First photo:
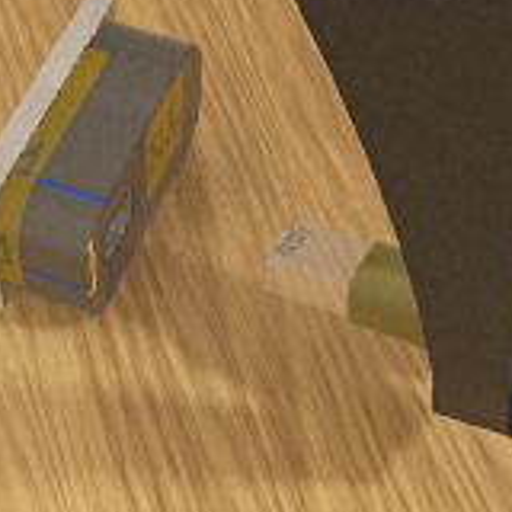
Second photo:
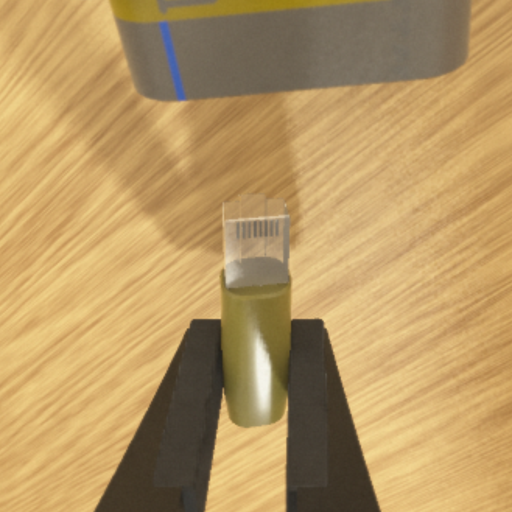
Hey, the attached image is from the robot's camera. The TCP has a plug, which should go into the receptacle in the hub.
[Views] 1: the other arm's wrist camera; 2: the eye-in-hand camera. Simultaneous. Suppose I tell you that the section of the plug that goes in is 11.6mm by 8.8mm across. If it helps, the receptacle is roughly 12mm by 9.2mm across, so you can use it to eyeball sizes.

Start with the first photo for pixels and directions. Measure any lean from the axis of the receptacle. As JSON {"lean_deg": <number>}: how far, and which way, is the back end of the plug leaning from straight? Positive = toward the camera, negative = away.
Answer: {"lean_deg": 11.4}

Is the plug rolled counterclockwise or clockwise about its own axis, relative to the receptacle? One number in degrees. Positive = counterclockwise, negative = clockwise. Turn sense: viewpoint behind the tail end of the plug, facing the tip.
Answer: -10.8

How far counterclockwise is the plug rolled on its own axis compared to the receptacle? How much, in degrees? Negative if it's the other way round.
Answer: -10.8

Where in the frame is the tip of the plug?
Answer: (280, 253)

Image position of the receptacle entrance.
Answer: (117, 226)

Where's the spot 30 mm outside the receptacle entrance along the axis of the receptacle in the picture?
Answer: (285, 279)

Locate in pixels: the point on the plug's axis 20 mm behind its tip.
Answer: (393, 290)

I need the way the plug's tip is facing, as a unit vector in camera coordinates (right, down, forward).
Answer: [-0.85, -0.32, 0.41]

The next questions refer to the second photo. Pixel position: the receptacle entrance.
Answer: (211, 68)

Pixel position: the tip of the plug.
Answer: (255, 208)

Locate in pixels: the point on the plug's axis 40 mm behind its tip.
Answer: (256, 371)

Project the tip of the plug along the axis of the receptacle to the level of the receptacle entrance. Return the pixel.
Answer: (230, 73)

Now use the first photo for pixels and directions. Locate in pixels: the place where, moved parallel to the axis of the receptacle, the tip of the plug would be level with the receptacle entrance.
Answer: (124, 204)

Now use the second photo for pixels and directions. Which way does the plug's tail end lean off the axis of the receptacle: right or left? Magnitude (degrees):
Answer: left, 8.9°

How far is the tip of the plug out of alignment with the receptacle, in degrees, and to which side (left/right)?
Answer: 8.9 degrees, right
